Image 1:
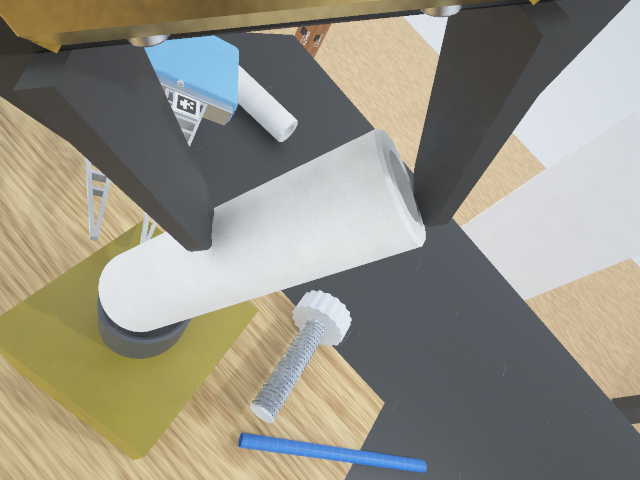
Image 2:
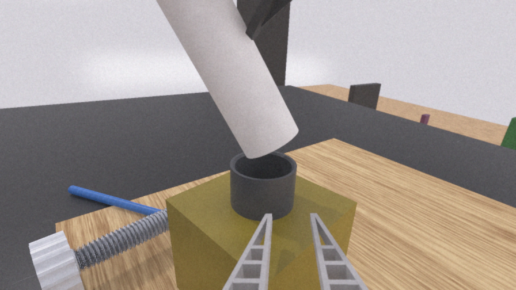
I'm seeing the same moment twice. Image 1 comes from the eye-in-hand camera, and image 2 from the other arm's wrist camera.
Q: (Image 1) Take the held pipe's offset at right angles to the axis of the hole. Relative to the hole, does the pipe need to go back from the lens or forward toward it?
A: Back from the lens, 2.0 mm.
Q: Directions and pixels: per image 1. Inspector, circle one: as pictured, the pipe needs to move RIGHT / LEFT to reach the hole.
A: Right
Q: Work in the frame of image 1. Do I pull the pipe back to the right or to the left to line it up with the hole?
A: right
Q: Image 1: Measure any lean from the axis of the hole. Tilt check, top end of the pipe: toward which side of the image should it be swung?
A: Left
